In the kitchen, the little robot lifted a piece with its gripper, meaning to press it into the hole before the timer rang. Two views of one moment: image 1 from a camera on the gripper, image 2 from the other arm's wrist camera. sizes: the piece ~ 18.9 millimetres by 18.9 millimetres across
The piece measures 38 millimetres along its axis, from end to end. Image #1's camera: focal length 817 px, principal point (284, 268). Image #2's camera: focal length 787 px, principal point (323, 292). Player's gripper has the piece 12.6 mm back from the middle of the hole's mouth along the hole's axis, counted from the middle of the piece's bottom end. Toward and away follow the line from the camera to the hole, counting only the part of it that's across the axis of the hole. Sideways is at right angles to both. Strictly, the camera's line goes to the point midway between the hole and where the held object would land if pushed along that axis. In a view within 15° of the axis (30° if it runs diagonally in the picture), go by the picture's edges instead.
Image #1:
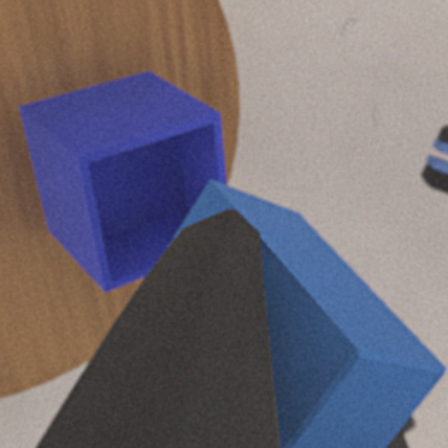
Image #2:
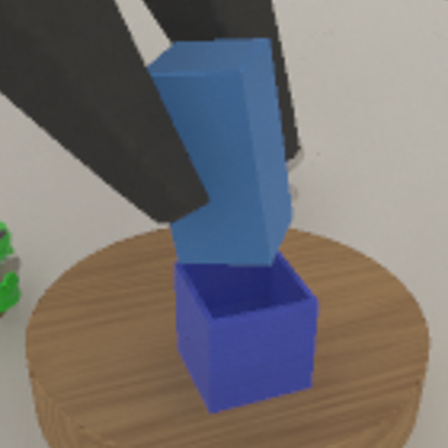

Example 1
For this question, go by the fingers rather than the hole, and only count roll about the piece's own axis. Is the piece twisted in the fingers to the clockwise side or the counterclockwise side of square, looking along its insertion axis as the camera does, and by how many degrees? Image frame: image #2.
the counterclockwise side, 18.0 degrees
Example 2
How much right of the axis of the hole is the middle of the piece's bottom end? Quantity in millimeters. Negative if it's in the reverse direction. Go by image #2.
-1.5
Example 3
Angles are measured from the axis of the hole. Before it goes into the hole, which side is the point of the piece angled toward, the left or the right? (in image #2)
It's angled toward the right.
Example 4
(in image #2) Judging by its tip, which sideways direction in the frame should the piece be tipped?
Left
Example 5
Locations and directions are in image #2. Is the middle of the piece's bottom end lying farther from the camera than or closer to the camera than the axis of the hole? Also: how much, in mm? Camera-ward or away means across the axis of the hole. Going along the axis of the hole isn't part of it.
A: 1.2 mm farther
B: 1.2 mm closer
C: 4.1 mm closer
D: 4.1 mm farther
C
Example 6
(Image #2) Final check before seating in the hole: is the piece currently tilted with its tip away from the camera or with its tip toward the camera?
It is tilted with its tip 1.6° toward the camera.
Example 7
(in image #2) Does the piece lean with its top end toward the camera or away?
away
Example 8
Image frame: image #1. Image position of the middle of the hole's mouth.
(162, 203)
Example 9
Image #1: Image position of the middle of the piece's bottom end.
(222, 244)
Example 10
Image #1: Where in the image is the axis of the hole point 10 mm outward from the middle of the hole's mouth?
(193, 229)
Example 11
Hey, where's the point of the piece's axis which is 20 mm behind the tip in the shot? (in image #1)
(288, 326)
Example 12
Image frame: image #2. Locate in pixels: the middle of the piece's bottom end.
(238, 241)
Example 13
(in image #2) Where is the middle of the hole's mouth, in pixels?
(244, 281)
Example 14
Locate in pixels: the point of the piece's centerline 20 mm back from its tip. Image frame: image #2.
(222, 150)
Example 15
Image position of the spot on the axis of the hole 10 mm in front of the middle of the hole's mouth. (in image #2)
(245, 242)
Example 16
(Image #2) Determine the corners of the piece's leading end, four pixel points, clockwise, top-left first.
(210, 220), (290, 220), (269, 265), (182, 263)
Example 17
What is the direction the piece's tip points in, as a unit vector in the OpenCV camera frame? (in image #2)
[0.10, 0.83, 0.55]
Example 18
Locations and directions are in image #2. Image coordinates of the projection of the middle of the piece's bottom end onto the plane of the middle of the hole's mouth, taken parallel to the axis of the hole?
(237, 292)
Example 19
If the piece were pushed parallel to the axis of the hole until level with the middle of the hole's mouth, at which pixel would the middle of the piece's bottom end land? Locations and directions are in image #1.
(182, 212)
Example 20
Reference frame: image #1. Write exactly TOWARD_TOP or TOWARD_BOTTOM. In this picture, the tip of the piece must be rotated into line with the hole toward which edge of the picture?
TOWARD_BOTTOM
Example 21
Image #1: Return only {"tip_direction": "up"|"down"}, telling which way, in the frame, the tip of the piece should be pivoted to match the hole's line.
{"tip_direction": "down"}
